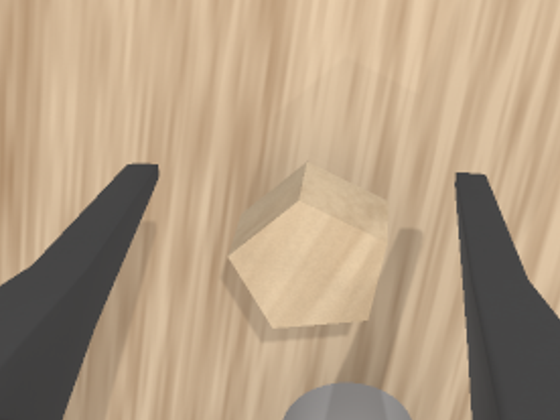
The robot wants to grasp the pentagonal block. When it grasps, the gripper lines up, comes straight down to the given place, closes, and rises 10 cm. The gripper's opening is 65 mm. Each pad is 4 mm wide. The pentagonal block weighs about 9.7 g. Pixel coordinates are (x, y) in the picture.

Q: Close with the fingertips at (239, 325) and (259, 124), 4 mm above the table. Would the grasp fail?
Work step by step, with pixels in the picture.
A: Way in: clear.
The fingers overlap it by 11 mm from their tips.
They meet a corner or a slope.
That's too steep for friction to hold.
Answer: Yes.
